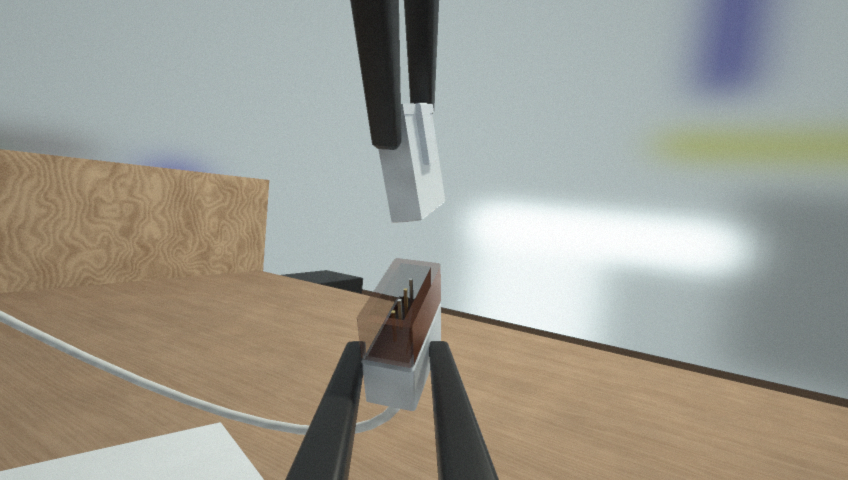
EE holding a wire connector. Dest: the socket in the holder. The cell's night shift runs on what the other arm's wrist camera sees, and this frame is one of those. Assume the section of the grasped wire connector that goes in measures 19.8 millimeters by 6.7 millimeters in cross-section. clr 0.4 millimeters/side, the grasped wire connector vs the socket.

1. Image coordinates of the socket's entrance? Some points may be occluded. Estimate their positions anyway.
[402, 288]

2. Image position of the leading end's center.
[420, 212]

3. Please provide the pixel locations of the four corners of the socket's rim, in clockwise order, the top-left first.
[400, 262], [430, 266], [404, 320], [368, 314]

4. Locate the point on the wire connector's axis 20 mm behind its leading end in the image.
[405, 122]

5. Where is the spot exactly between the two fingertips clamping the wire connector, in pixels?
[406, 130]

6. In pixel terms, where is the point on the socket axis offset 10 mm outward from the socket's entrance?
[400, 248]

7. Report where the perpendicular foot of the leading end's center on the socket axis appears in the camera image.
[399, 237]

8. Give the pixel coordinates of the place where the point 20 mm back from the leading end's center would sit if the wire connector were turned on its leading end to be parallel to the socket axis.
[418, 124]

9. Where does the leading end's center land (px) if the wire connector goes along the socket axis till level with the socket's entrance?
[422, 260]

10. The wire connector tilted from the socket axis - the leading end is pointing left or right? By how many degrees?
right, 7.3 degrees

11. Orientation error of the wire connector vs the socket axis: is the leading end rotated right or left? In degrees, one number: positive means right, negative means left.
7.3

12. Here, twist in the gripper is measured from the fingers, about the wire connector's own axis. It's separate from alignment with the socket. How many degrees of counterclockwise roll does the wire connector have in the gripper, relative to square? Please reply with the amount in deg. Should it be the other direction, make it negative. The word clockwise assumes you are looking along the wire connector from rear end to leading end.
1.3

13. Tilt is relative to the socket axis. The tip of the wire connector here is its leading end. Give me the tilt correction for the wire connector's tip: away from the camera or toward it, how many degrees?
Away from the camera, 15.3°

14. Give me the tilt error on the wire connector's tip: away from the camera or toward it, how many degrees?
Toward the camera, 15.3°

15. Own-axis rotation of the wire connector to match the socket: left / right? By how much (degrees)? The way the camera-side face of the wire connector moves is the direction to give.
0.0 degrees

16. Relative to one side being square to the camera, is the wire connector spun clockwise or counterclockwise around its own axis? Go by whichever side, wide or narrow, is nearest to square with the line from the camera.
clockwise

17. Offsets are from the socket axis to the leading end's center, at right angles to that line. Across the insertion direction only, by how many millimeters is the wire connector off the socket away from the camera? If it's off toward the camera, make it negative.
+11.7 mm

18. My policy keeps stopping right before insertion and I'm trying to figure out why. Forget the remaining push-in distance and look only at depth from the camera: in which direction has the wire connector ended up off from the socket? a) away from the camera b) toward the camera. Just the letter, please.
a
